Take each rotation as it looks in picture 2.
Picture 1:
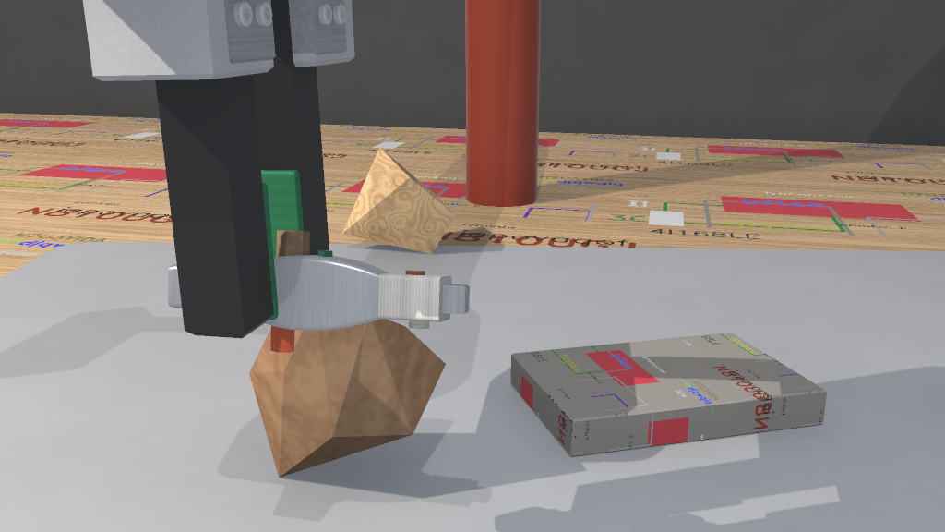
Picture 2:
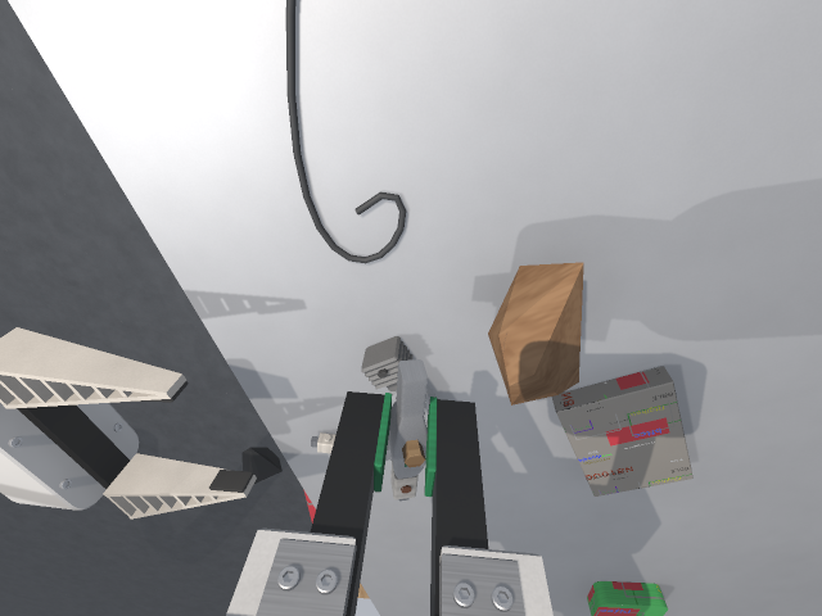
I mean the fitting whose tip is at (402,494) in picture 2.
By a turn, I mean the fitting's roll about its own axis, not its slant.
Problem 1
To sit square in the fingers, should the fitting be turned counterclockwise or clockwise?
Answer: clockwise

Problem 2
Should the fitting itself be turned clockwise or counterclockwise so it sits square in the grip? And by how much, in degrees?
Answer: clockwise, 14 degrees
